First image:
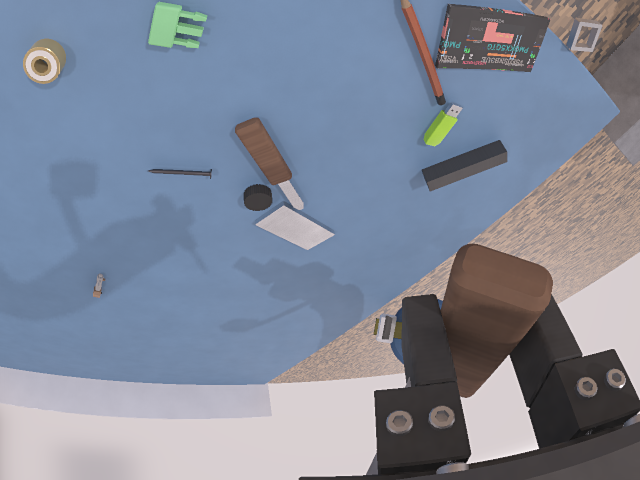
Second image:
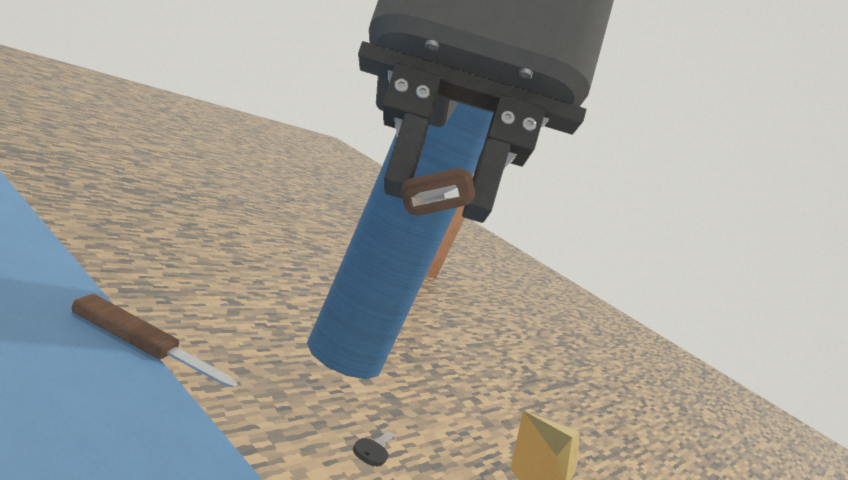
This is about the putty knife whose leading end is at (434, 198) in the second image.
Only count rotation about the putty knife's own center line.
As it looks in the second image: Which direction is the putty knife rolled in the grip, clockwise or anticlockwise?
Anticlockwise
